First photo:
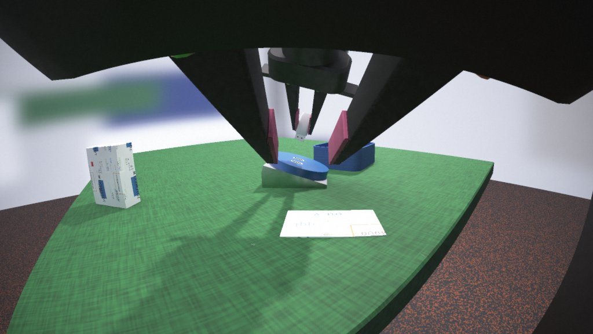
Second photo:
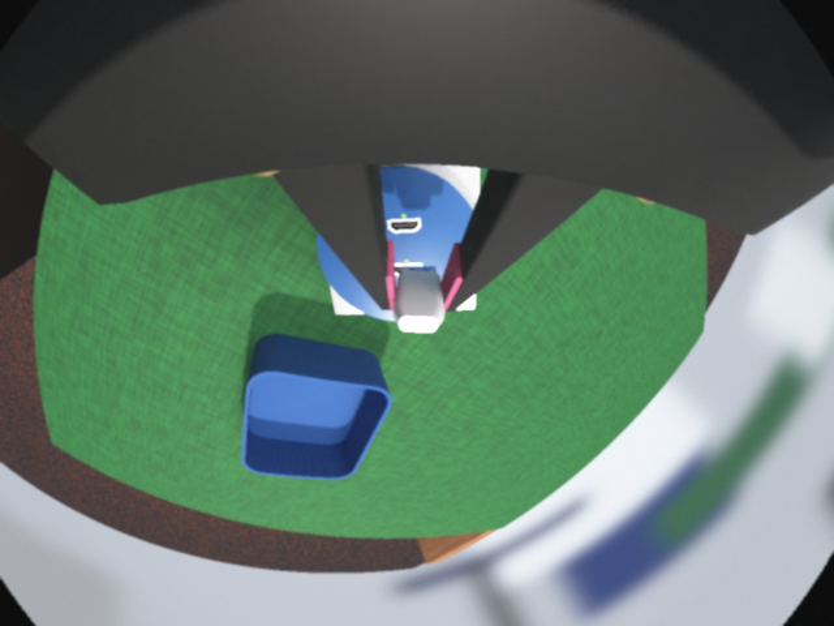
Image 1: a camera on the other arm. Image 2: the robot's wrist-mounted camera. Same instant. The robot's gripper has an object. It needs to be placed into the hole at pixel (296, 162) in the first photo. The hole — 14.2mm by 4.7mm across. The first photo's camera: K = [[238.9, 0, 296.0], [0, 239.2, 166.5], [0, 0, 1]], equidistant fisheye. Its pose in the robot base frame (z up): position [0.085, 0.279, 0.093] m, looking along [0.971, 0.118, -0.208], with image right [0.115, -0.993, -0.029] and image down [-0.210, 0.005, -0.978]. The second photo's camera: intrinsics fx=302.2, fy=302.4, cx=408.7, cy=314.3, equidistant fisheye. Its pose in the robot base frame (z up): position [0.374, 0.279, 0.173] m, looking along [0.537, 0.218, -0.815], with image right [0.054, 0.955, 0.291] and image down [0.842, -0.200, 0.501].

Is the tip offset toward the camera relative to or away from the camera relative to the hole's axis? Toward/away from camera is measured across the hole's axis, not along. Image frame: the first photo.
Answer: away
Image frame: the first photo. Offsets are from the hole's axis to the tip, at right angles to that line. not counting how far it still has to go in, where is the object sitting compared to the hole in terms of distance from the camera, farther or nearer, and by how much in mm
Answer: farther, 12.3 mm
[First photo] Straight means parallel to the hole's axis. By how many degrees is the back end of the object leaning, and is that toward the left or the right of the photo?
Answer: 2°, toward the right.
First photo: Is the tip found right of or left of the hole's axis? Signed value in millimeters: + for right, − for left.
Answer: -5.6
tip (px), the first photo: (299, 140)
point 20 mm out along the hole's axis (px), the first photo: (300, 148)
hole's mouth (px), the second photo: (404, 225)
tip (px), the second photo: (419, 270)
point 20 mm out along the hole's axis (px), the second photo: (403, 237)
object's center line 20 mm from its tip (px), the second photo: (418, 292)
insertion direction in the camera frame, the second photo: [0.01, -0.54, 0.84]
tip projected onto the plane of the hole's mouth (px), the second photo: (418, 247)
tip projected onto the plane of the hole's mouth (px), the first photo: (293, 159)
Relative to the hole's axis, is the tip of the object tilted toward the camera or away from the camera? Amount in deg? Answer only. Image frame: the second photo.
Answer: toward, 1 deg
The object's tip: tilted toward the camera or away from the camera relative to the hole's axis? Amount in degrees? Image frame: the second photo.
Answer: toward, 1 deg
